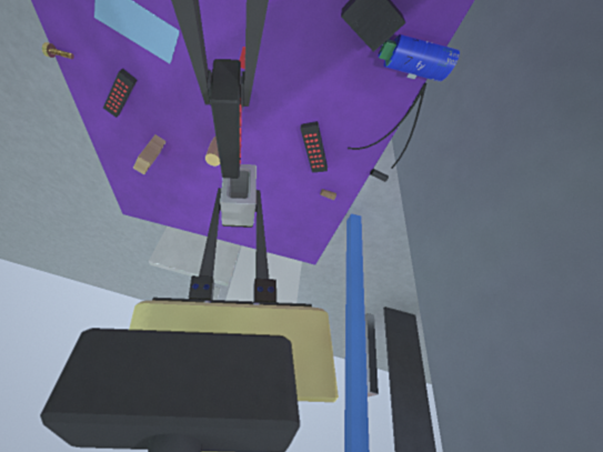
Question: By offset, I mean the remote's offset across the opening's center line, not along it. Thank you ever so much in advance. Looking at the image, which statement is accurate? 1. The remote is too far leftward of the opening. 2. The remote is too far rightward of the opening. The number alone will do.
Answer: 1
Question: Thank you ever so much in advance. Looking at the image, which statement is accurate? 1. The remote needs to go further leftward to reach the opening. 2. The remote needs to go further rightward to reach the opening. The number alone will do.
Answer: 2
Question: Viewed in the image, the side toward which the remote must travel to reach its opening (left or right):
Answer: Right
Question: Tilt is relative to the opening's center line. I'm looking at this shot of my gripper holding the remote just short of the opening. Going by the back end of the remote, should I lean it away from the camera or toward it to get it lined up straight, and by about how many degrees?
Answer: Away from the camera, 15.7°
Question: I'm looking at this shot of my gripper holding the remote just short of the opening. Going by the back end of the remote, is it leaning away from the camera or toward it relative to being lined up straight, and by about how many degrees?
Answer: Toward the camera, 15.7°
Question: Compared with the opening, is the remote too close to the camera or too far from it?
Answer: Too far
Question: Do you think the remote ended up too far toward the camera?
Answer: No
